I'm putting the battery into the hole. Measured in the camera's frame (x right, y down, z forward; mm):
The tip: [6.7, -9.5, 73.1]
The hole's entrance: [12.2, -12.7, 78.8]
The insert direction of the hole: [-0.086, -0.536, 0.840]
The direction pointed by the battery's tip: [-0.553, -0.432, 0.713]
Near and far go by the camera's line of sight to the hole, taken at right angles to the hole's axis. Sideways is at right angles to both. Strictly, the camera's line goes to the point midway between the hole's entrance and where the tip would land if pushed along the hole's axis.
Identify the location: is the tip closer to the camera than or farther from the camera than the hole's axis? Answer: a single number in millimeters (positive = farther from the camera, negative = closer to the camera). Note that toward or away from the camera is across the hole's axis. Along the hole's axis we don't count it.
-3.0

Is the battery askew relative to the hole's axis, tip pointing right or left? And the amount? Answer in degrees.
26.0° left

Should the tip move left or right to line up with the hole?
right
